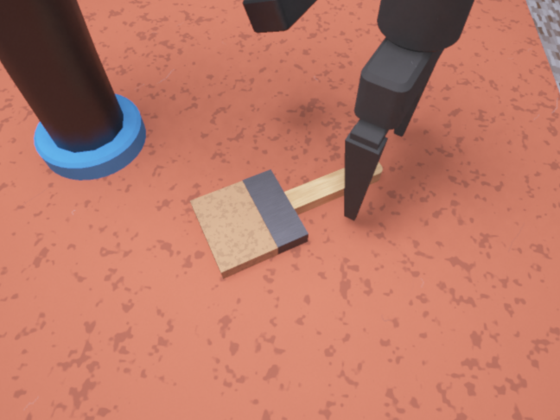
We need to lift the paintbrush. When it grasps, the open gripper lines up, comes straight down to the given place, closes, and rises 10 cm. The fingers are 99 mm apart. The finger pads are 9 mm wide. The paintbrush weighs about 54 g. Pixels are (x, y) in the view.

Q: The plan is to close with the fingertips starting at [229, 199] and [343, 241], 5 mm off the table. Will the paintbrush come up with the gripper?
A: No
